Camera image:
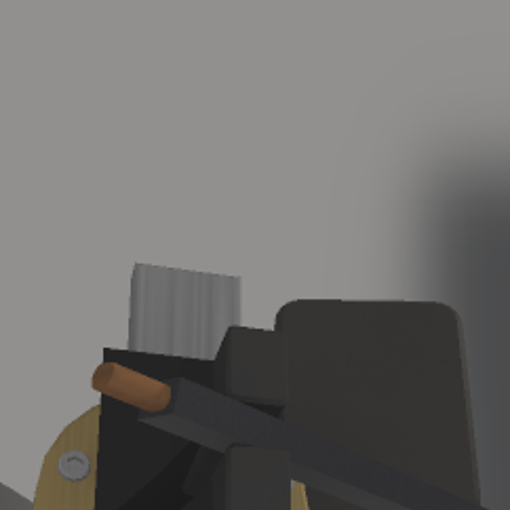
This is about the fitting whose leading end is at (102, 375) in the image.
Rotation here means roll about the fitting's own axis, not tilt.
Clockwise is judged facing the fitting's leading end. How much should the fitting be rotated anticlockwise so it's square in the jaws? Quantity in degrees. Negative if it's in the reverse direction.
15.3
